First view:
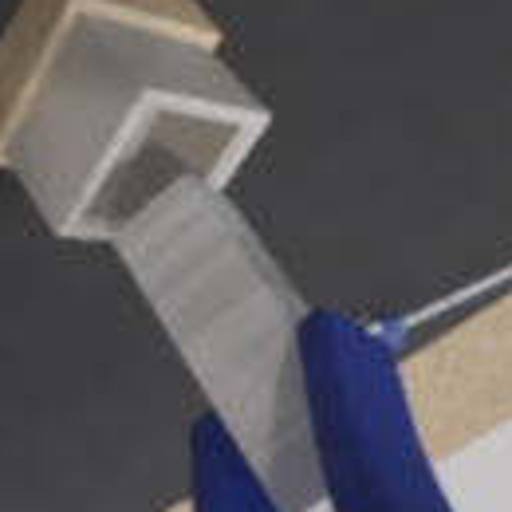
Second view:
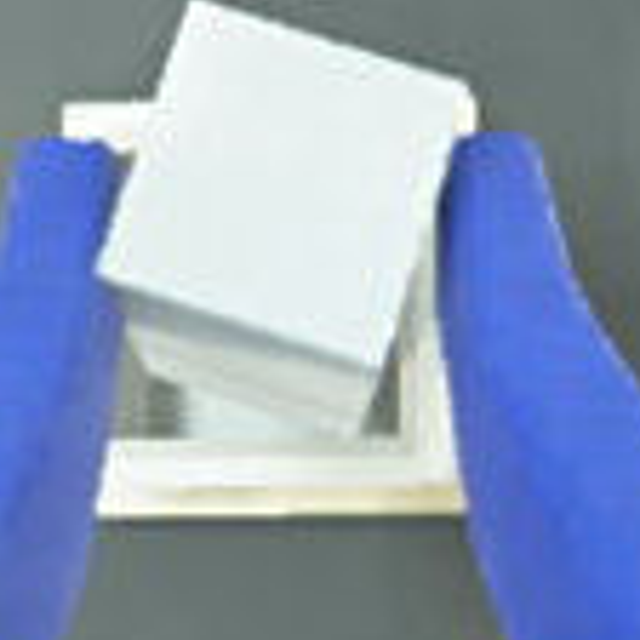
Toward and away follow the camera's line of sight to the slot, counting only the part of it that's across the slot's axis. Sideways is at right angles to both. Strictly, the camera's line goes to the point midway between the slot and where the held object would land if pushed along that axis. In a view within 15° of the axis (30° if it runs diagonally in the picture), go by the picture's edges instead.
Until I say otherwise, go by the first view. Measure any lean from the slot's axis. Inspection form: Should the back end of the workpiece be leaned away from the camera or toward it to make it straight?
The back end should be leaned 7° toward the camera.

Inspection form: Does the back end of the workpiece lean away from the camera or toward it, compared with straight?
The back end leans 7° away from the camera.

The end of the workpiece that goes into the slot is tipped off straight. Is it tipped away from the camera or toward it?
toward

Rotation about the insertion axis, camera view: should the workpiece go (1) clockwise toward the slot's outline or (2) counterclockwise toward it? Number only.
2

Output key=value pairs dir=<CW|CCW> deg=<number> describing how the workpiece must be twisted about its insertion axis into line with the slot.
dir=CCW deg=19

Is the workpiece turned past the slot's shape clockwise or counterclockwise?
clockwise

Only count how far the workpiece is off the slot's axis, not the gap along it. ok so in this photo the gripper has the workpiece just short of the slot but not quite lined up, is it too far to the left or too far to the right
too far to the left

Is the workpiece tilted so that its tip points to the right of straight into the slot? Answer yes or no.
yes

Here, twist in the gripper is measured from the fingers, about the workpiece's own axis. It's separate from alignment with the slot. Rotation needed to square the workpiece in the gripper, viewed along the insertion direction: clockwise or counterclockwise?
Counterclockwise
